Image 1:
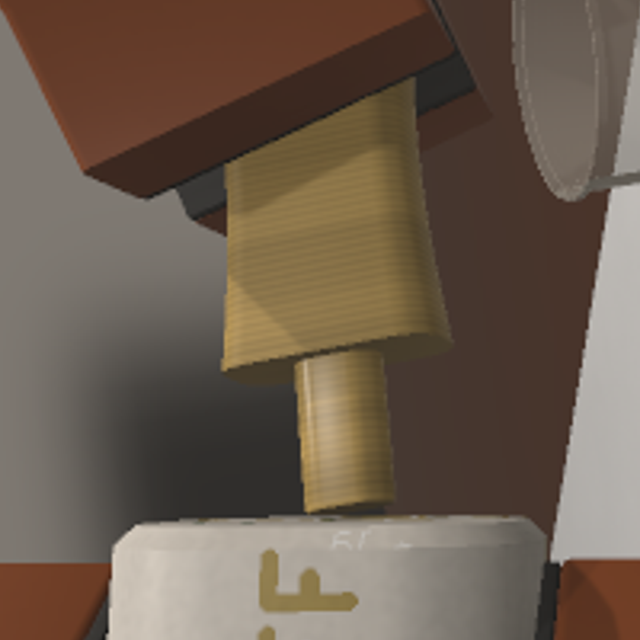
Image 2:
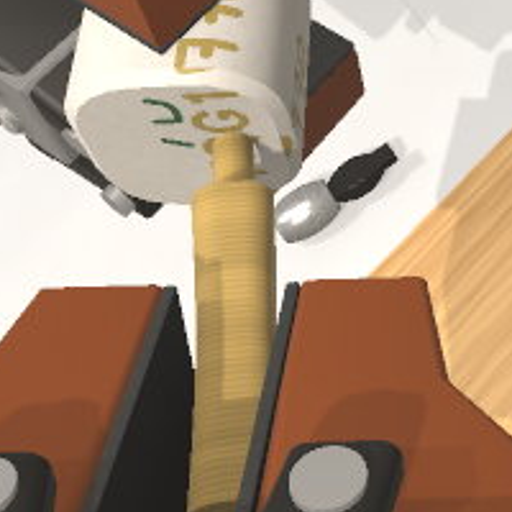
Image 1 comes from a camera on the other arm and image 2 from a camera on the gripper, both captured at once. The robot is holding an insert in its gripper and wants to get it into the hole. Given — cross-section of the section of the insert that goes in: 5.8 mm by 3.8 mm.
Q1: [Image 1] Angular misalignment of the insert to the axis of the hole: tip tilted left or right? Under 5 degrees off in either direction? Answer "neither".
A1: right
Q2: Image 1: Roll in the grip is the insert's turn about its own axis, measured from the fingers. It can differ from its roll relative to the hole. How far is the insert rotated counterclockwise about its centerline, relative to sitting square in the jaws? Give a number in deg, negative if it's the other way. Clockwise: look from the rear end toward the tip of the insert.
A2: -7.3
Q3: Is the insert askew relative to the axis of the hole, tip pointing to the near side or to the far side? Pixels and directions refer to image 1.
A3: near side
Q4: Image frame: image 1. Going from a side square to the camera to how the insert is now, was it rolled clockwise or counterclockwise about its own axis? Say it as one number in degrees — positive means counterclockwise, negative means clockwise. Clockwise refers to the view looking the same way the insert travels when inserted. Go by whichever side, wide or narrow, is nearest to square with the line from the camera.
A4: -20.8
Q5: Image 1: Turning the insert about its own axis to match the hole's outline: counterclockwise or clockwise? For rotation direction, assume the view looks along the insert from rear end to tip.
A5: counterclockwise
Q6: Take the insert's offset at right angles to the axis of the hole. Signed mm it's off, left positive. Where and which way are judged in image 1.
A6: 1.7 mm
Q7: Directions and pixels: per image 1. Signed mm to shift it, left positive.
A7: -1.7 mm
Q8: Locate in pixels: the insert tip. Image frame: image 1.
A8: (351,508)
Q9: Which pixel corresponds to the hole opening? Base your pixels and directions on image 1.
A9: (378,518)
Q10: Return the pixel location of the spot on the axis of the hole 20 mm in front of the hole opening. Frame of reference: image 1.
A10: (386,211)
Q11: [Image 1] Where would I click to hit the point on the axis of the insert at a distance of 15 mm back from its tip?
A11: (332,284)
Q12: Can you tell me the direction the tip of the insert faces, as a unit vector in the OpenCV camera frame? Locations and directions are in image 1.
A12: [0.15, 0.94, -0.30]
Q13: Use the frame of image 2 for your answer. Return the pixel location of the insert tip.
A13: (233,150)
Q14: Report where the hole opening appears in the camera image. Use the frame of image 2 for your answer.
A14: (237,153)
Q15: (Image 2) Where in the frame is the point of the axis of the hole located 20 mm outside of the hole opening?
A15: (217,351)
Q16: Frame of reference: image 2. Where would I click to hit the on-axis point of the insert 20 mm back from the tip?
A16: (237,332)
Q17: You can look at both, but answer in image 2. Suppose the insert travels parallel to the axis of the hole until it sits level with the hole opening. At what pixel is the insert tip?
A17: (234,144)
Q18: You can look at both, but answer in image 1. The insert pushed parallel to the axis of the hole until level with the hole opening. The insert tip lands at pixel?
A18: (350,518)
